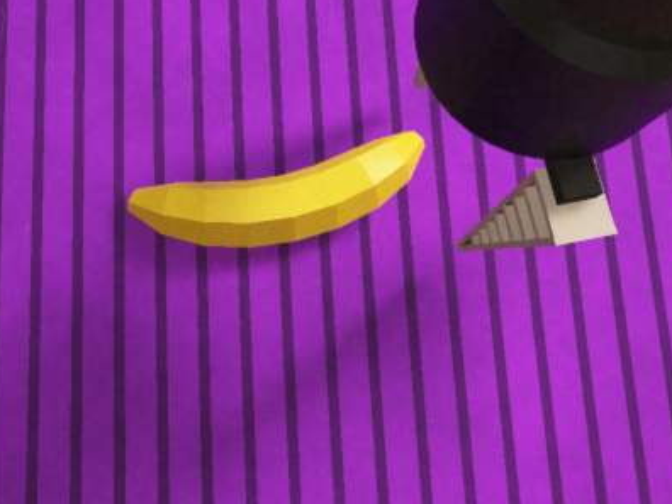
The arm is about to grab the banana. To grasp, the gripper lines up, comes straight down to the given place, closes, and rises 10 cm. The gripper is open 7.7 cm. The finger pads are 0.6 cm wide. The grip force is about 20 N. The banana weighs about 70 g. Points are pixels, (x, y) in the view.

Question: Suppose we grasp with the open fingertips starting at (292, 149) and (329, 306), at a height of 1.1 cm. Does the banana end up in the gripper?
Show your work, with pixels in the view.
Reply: Way in: clear.
The fingers overlap it by 1.7 cm from their tips.
Width at the pads: 3.1 cm
Once gripped, the pads press on it head-on.
Weight: about 70 g
Center of mass: (284, 198), 1.0 cm horizontally from the middle of where it's gripped
The pads can hold that.
Answer: Yes
